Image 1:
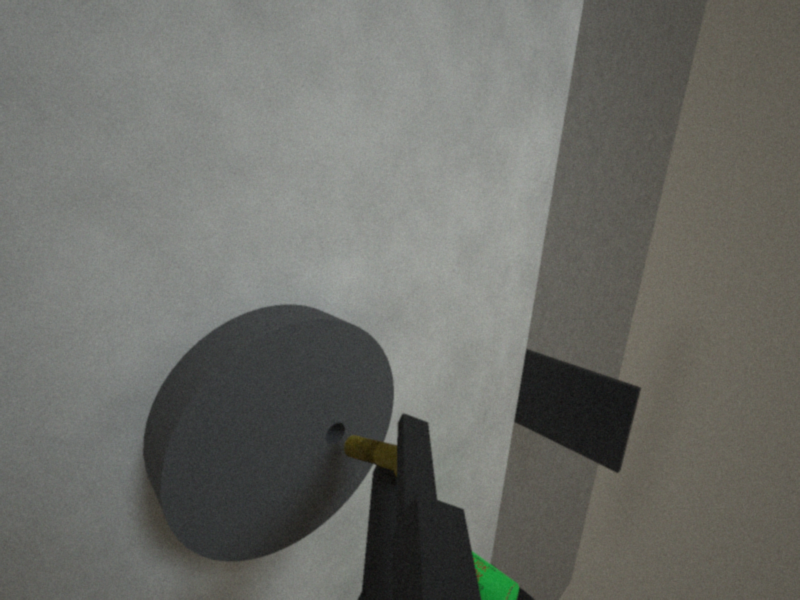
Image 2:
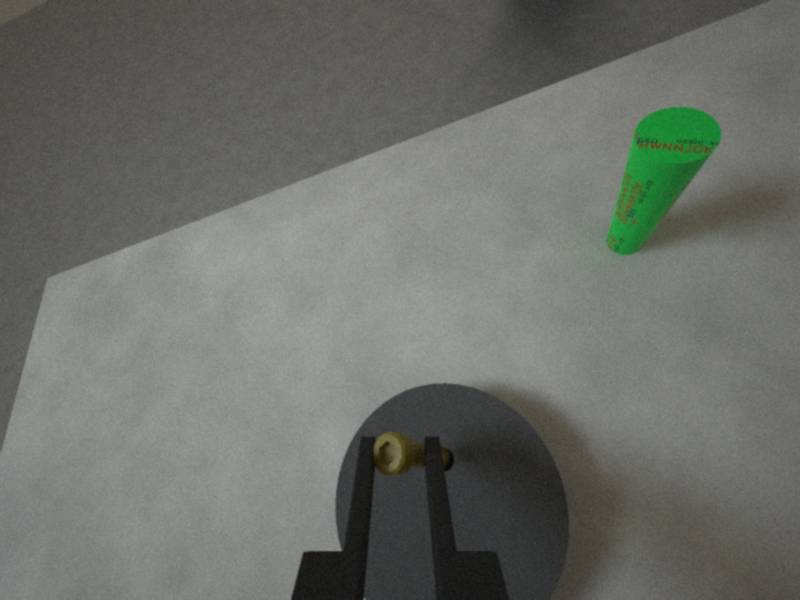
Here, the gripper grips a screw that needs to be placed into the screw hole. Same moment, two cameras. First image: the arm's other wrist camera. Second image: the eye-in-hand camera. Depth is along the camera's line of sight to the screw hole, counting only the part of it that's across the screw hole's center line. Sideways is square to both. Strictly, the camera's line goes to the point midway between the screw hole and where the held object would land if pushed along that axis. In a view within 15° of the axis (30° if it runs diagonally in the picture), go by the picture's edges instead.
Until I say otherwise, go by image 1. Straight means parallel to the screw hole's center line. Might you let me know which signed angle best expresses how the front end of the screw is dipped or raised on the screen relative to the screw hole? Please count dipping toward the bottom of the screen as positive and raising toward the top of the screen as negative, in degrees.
+15°

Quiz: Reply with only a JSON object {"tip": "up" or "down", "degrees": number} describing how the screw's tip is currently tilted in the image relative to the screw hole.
{"tip": "down", "degrees": 15}

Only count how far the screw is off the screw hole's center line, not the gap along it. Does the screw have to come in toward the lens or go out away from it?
in

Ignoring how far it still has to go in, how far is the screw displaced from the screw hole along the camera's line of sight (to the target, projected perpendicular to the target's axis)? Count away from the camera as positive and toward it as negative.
+1.4 mm

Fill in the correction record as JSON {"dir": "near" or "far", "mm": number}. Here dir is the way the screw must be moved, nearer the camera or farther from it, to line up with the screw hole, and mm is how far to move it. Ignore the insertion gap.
{"dir": "near", "mm": 1.4}
